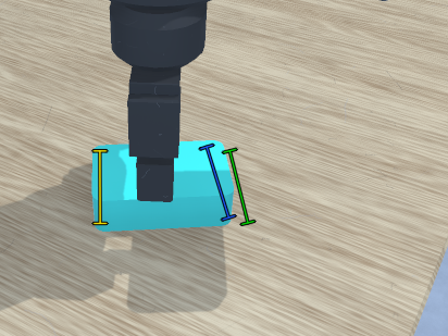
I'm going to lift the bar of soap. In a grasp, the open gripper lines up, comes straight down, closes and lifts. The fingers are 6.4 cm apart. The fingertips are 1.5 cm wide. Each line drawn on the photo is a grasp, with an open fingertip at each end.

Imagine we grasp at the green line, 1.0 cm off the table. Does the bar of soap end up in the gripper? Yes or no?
No
